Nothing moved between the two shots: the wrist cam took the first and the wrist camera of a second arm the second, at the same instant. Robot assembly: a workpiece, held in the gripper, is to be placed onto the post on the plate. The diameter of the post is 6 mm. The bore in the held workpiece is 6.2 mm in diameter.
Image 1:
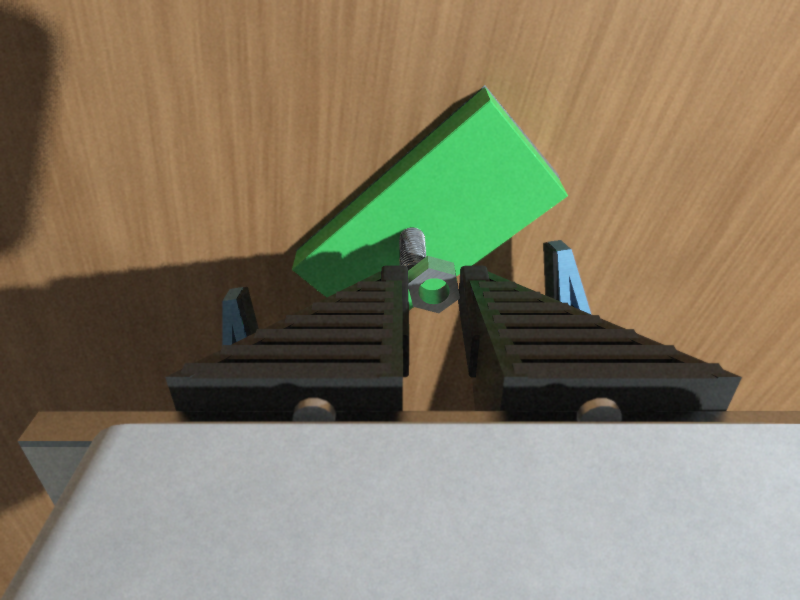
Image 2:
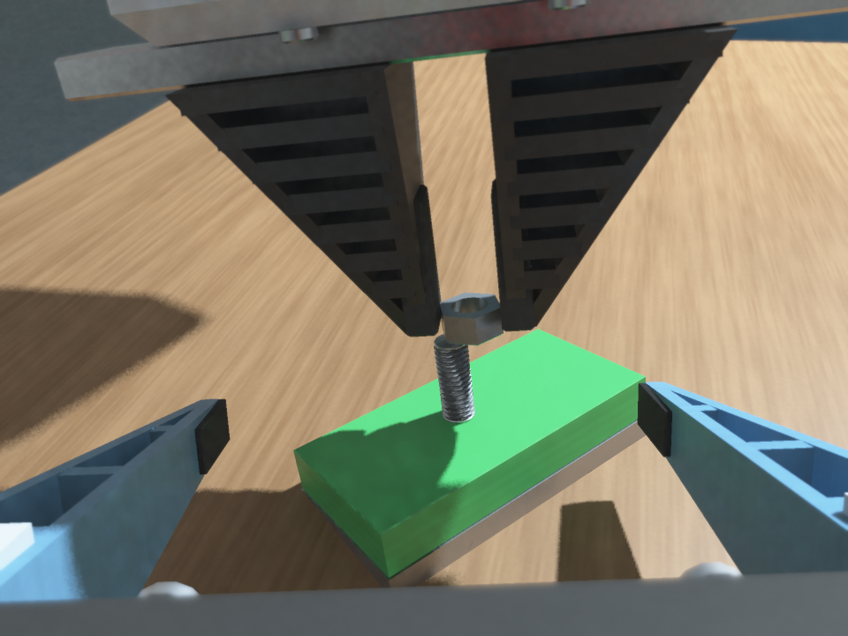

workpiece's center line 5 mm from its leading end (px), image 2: (469, 305)
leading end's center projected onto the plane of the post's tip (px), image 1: (432, 274)
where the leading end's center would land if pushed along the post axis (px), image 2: (473, 338)
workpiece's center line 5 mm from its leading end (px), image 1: (434, 291)
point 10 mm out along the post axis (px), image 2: (444, 287)
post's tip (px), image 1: (413, 275)
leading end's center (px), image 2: (472, 332)
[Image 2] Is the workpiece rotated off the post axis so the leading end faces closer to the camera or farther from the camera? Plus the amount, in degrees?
2° closer
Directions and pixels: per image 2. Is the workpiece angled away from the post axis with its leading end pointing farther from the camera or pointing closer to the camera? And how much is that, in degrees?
2° closer
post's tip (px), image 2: (450, 340)
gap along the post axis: 1 mm
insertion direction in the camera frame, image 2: [0.12, 0.89, 0.45]
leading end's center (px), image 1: (432, 277)
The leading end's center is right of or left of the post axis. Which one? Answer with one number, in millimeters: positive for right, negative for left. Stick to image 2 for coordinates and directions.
4
